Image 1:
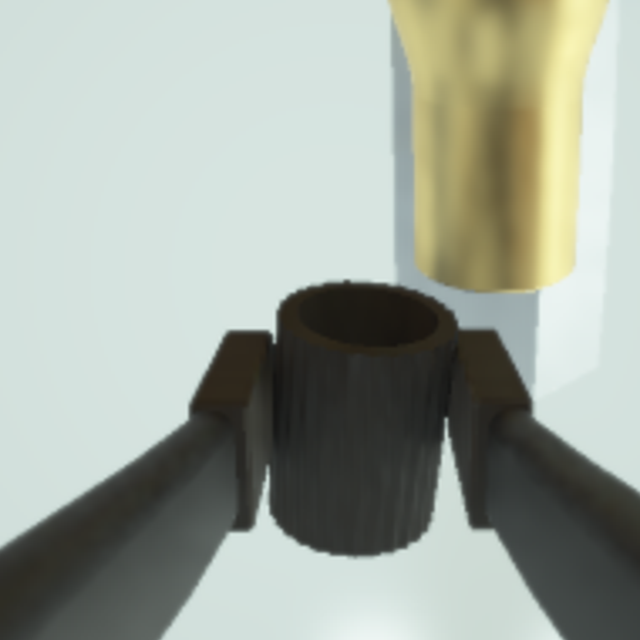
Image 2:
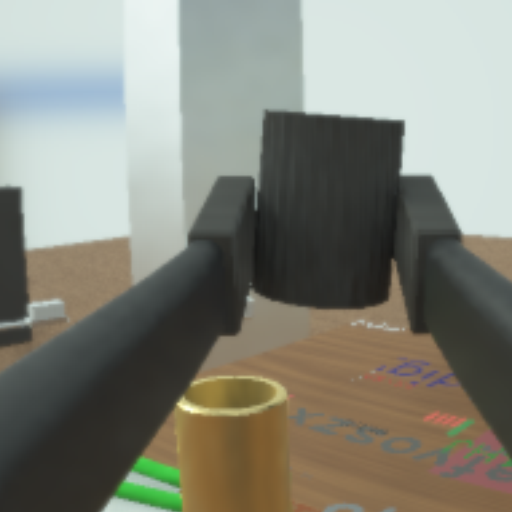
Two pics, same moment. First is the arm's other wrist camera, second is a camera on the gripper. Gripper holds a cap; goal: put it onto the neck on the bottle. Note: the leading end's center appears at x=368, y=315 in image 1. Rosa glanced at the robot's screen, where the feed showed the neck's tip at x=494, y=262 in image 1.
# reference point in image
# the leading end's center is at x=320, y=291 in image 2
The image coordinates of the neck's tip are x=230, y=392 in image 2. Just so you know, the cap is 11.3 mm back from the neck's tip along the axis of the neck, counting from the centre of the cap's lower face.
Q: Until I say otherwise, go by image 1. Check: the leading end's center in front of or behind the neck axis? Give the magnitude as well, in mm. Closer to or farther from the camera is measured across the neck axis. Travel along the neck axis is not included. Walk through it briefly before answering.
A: Image 1: leading end at x=368, y=315, neck at x=494, y=262
Image 2: leading end at x=320, y=291, neck at x=230, y=392
Let g be the gap along the axis, d the offset away from image 1's camera, and s the offset to the right in image 1
s ≈ -13.2 mm
In image 1 it looks 6.3 mm out along the axis: 0.93 g - 0.37 d - 0.03 s = 6.3
In image 2 it looks 14.5 mm out along the axis: 0.94 g + 0.34 d + 0.03 s = 14.5
Solving: g = 11.3 mm, d = 12.5 mm
Answer: Behind, 12.5 mm
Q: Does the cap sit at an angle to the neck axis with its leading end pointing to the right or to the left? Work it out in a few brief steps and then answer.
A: Leading end at x=368, y=315
20 mm back along its center line: x=354, y=464
If it were straight, that would be at x=371, y=463
The difference has a component of 16.6 px to the left
At about 8.19 px/mm, that's 16.6 / 8.19 = 2.0 mm
Its tail end leans asin(2.0 / 20) = 6° that way, so its leading end points to the right
Answer: Right
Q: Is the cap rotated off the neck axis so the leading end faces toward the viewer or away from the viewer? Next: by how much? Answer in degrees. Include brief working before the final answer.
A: Leading end at x=368, y=315
20 mm back along its center line: x=354, y=464
If it were straight, that would be at x=371, y=463
The difference has a component of 1.3 px toward the viewer
At about 4.52 px/mm, that's 1.3 / 4.52 = 0.3 mm
Its tail end leans asin(0.3 / 20) = 1° that way, so its leading end points away from the viewer
Answer: Away, 1°
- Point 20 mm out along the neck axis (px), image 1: x=488, y=440
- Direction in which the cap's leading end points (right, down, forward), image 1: [0.07, -0.93, -0.37]
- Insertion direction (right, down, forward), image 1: [-0.03, -0.93, -0.37]
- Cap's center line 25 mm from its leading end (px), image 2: x=333, y=125
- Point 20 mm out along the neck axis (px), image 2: x=223, y=250
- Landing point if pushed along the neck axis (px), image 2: x=321, y=362
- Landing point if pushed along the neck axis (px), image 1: x=365, y=220
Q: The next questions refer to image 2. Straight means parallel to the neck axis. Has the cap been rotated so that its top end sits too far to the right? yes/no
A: yes
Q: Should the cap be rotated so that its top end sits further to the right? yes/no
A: no
